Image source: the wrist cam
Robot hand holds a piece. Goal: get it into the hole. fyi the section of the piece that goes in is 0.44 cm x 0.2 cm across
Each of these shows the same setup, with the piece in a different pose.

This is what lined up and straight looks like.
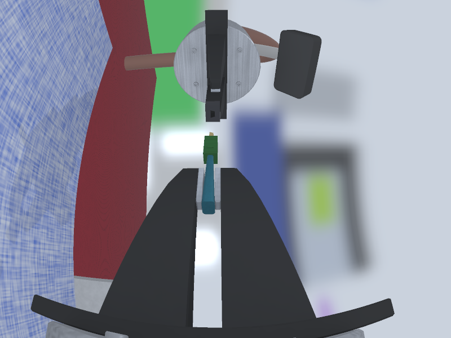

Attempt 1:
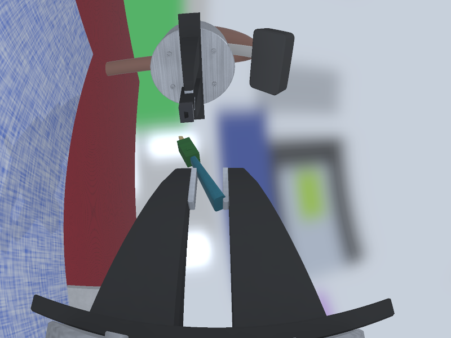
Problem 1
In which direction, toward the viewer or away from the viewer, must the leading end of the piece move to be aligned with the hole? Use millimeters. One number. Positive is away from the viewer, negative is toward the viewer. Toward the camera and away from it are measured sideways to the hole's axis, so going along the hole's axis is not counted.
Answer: 2.0
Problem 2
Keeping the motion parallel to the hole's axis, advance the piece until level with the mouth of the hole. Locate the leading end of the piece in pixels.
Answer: (183,111)
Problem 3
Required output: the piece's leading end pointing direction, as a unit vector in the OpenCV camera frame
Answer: [-0.46, -0.63, 0.63]
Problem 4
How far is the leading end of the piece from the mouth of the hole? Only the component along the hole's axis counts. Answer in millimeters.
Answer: 27.7 mm

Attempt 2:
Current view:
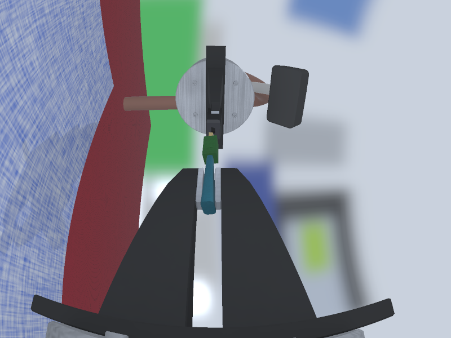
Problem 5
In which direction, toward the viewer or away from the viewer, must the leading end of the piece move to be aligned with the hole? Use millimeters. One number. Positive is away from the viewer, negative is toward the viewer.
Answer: 9.7
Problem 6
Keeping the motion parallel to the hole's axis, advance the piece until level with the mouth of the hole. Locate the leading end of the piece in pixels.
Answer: (212,116)
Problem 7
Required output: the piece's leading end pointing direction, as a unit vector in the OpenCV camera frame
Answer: [-0.02, -0.70, 0.71]
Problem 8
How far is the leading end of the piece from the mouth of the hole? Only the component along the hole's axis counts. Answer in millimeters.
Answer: 30.3 mm

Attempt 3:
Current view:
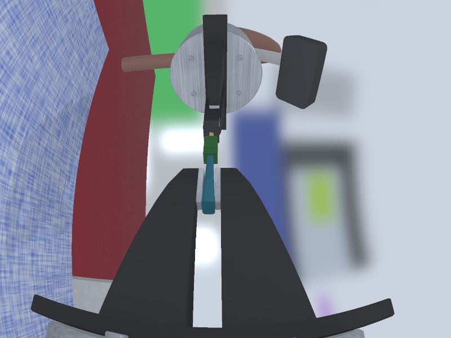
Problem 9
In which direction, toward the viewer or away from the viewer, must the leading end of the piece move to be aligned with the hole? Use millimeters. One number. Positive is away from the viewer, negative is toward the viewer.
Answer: 3.8
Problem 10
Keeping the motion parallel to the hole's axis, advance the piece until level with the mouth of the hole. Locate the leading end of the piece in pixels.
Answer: (211,129)
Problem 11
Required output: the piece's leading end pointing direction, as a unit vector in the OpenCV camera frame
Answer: [-0.02, -0.70, 0.71]
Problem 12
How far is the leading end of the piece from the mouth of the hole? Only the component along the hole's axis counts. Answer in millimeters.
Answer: 5.2 mm

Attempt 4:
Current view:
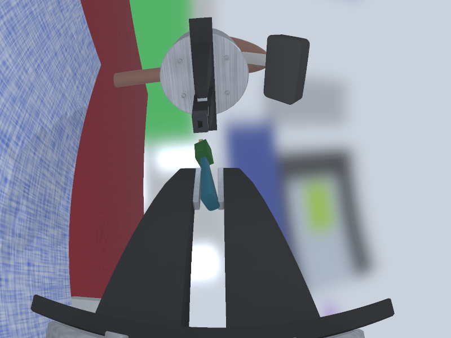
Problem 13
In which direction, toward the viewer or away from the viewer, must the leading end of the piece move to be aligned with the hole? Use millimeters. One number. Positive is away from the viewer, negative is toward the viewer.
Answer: -3.6
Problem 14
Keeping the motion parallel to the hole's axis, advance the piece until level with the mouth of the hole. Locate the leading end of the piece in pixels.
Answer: (202,129)
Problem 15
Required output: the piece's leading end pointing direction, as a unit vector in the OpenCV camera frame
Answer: [-0.15, -0.58, 0.80]
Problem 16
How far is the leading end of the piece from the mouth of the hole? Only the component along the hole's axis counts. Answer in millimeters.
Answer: 12.3 mm

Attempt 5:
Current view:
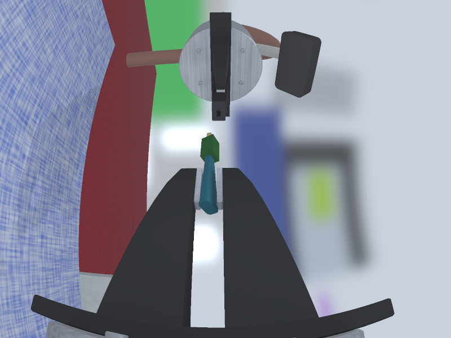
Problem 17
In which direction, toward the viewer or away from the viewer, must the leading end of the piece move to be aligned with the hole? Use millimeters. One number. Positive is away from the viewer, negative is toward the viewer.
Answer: 5.1
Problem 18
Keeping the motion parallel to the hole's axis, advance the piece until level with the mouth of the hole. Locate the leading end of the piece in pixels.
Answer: (212,106)
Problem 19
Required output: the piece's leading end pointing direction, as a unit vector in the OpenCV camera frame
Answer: [-0.03, -0.70, 0.71]
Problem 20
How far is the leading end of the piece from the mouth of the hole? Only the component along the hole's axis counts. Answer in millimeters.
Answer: 29.9 mm

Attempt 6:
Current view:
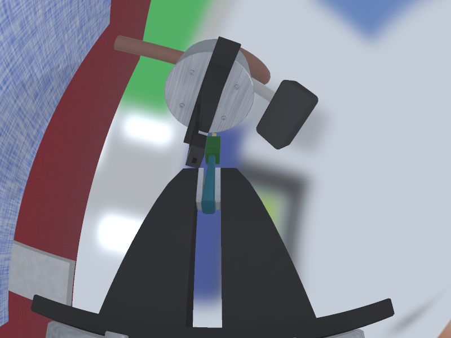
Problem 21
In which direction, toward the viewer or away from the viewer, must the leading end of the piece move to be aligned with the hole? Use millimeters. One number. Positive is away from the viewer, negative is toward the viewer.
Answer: 19.9
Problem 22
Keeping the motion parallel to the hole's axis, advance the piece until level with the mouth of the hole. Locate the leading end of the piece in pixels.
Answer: (214,134)
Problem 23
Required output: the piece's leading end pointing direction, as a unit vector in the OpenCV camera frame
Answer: [0.02, -0.69, 0.72]
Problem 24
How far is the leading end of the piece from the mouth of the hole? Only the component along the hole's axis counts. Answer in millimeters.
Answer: 1.1 mm

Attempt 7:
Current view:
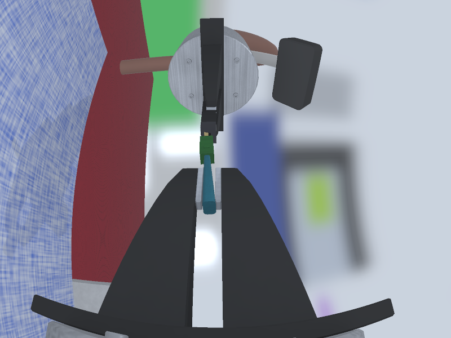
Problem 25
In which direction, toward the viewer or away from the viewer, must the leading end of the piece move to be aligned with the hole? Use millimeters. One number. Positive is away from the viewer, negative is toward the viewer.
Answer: 6.0
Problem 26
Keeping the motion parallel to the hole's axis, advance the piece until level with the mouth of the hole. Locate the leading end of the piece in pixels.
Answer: (206,126)
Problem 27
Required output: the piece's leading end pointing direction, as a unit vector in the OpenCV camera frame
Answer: [-0.09, -0.70, 0.71]
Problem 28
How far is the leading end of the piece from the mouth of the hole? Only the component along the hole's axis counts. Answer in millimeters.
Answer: 8.0 mm
